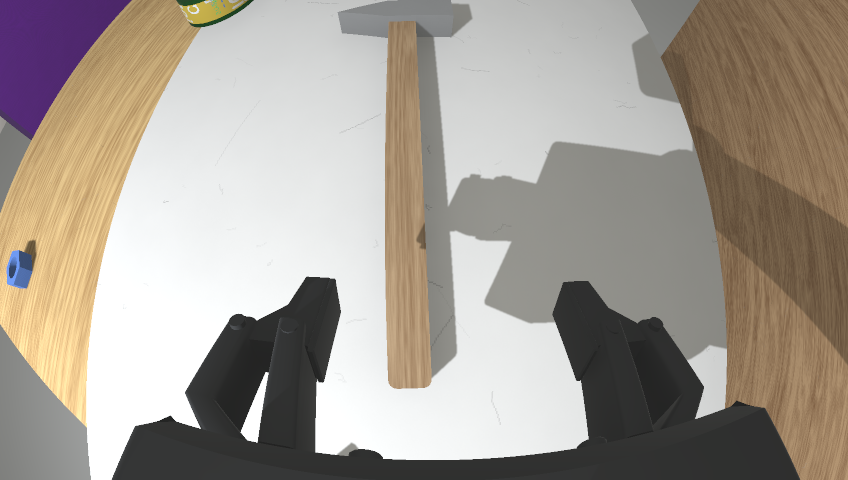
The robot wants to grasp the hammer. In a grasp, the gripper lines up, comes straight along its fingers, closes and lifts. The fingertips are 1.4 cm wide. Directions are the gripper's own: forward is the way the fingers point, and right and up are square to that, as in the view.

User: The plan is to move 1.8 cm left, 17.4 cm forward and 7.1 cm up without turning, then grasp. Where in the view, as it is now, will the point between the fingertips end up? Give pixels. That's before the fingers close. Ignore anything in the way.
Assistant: (412, 42)

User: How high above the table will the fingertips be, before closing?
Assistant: 1.3 cm

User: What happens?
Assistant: It's held firmly, and lifts cleanly.
